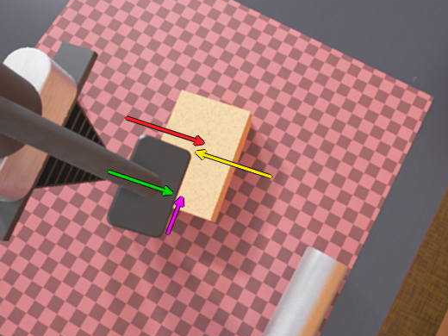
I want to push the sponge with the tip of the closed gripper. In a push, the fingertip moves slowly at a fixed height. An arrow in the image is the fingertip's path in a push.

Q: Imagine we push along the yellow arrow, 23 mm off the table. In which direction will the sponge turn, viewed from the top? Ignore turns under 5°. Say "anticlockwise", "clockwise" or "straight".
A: straight
